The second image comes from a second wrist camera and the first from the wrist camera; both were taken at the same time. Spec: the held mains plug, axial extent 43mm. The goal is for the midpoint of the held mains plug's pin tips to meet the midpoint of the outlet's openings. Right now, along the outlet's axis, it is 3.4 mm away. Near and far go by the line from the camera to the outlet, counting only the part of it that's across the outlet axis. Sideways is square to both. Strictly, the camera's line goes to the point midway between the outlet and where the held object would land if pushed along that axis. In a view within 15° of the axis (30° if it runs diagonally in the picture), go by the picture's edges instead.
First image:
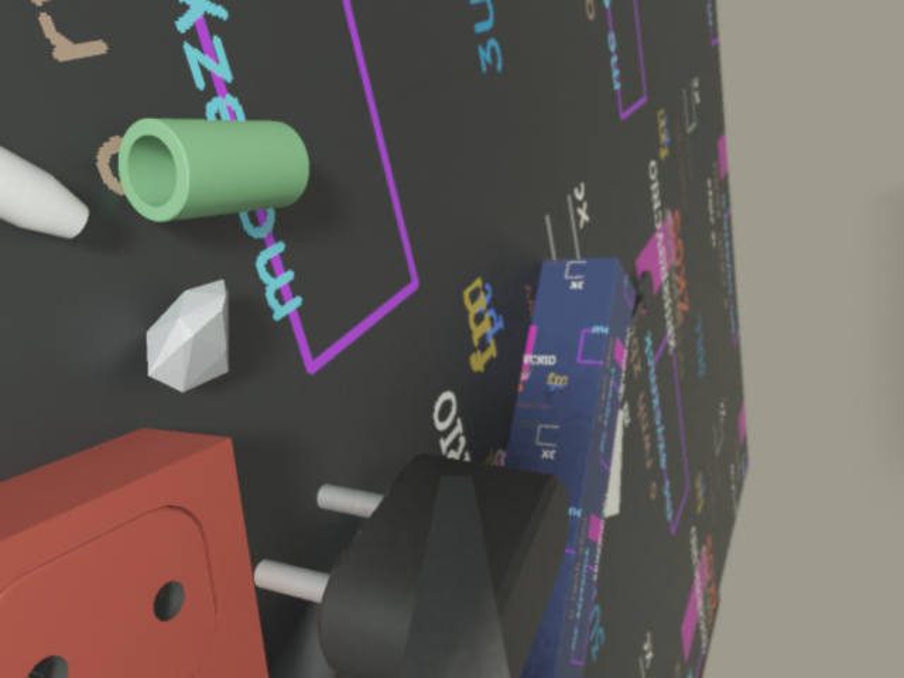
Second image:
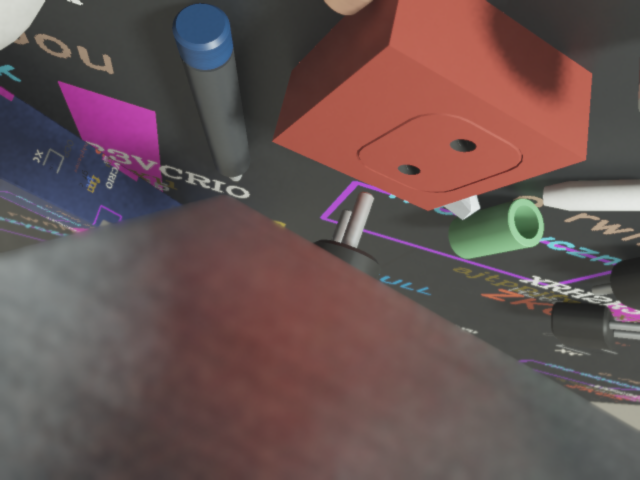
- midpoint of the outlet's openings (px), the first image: (113, 637)
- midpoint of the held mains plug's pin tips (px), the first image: (293, 531)
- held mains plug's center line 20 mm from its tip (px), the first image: (396, 554)
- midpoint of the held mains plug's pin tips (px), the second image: (357, 203)
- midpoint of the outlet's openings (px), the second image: (434, 158)
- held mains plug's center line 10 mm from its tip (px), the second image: (345, 235)
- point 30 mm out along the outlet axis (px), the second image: (413, 282)
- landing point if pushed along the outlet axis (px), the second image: (359, 192)
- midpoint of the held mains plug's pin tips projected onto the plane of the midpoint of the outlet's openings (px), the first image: (278, 528)

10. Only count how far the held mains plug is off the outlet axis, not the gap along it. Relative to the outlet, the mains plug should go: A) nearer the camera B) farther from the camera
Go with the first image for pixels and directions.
A

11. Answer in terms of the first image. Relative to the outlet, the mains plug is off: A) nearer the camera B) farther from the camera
B

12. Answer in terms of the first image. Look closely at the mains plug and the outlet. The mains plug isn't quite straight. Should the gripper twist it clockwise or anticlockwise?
clockwise

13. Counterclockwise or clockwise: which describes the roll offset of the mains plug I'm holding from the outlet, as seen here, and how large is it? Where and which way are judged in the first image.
Counterclockwise, 16°.

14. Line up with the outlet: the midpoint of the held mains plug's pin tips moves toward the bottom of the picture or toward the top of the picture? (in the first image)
down

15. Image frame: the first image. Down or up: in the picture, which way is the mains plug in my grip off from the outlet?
up

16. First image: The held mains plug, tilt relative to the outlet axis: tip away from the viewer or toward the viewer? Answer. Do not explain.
toward
